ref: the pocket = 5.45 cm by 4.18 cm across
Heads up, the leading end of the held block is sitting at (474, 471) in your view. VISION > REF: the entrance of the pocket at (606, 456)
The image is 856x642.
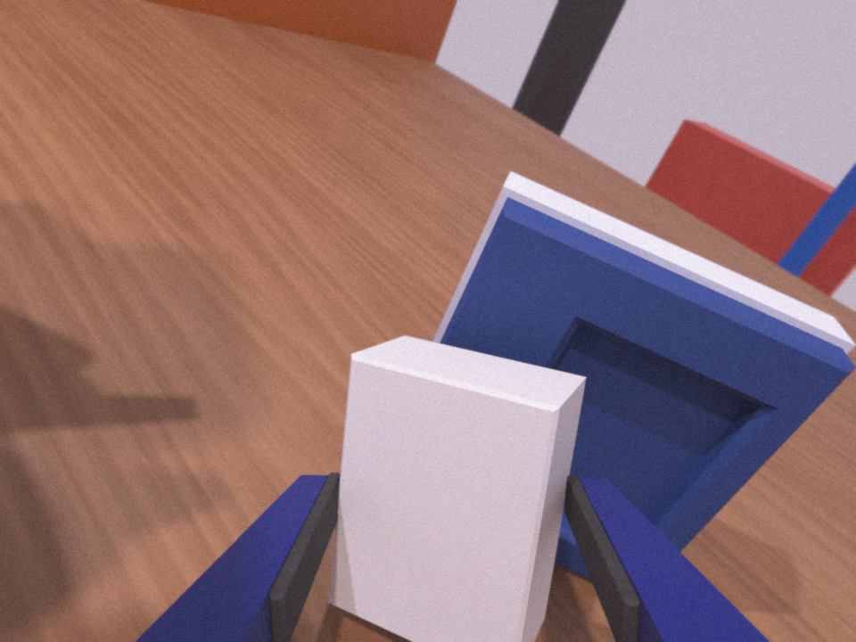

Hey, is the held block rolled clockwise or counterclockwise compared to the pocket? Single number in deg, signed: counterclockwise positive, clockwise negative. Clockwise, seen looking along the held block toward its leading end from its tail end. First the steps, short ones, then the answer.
Across its leading end, its midline runs from (397, 447) to (561, 499)
Matched to the pocket, that would run from (404, 421) to (551, 527)
So it's rolled about 20° counterclockwise
Answer: +20
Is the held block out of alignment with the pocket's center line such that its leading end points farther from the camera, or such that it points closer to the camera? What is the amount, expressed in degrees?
Farther, 18°
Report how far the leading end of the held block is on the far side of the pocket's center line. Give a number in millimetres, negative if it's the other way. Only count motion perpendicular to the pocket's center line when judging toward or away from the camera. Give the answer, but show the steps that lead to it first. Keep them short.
Leading end at (474, 471), pocket at (606, 456)
Gap along the axis ≈ 18.6 mm
Pushed straight in, it lands at (487, 418)
Its miss has a component of 20.3 px closer to the camera
Scale that way ≈ 3.4 px/mm
Offset = 20.3 / 3.4 = 6.0 mm
Answer: -6.0
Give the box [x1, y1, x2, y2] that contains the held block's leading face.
[385, 339, 582, 610]
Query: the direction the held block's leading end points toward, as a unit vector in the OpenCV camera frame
[0.43, -0.12, 0.89]
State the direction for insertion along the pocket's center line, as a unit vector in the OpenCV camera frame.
[0.24, -0.44, 0.86]
